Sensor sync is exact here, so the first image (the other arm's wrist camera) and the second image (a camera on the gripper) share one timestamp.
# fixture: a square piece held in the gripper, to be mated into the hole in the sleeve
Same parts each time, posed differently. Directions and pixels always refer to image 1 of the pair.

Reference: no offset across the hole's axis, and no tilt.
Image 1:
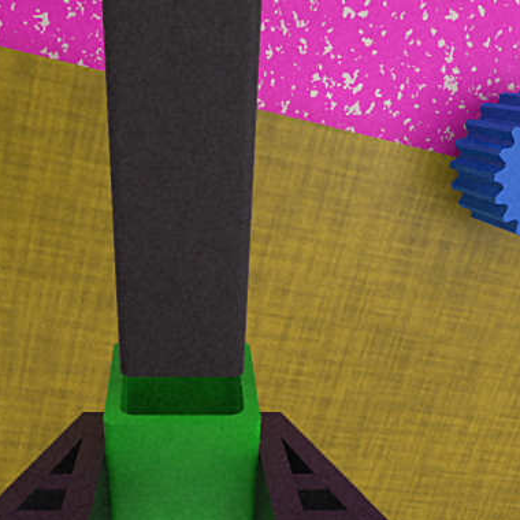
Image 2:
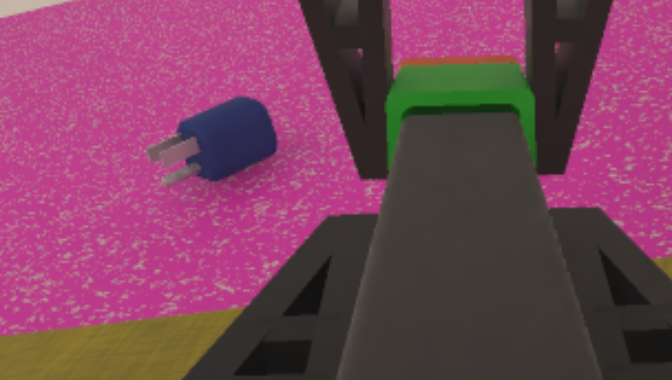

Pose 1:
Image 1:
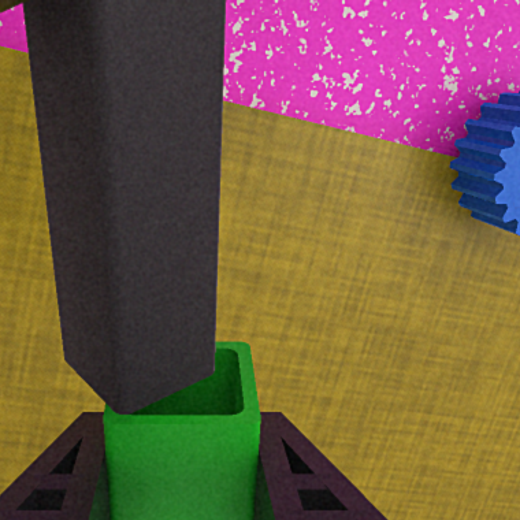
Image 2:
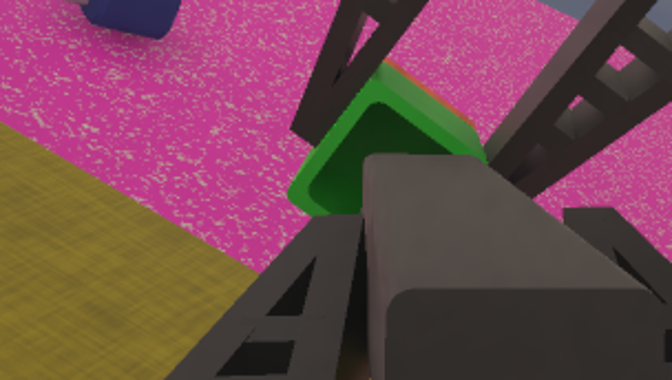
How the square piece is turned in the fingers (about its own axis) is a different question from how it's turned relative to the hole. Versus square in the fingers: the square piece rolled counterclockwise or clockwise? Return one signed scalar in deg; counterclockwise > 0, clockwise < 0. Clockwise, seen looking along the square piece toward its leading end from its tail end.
-3
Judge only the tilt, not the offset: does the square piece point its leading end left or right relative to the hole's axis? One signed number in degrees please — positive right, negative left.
0
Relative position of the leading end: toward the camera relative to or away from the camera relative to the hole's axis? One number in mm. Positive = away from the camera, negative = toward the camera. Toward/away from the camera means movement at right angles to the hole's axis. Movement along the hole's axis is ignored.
1
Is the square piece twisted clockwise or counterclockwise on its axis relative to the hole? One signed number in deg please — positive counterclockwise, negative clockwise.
36
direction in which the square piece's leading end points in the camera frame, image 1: [0.00, 0.81, 0.59]

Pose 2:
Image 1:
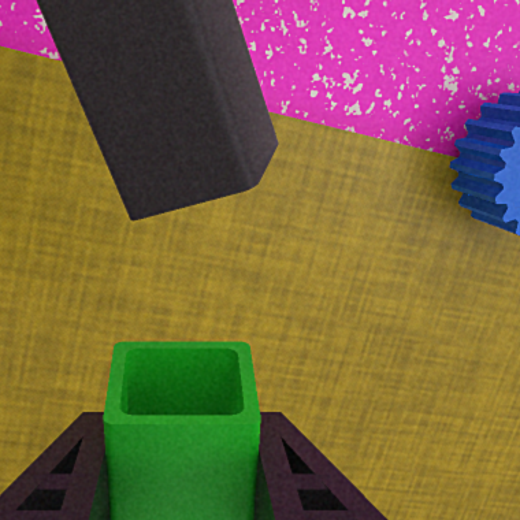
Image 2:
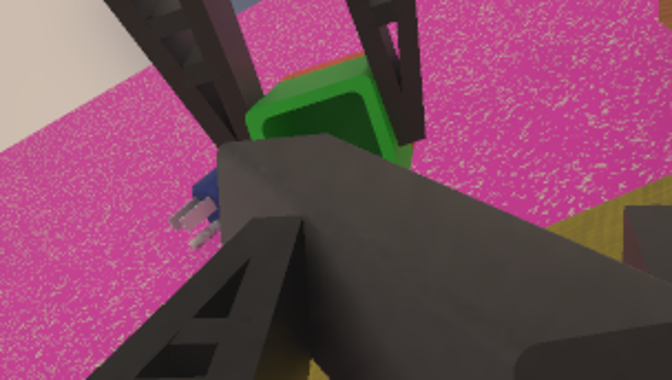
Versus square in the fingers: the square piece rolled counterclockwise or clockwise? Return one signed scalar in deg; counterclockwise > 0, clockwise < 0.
0
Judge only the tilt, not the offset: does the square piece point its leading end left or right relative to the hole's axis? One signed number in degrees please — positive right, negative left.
21
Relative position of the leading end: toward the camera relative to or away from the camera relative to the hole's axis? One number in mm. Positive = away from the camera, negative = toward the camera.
-1
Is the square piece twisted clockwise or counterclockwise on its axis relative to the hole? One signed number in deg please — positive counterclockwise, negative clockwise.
-16
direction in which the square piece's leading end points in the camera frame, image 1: [0.36, 0.83, 0.42]
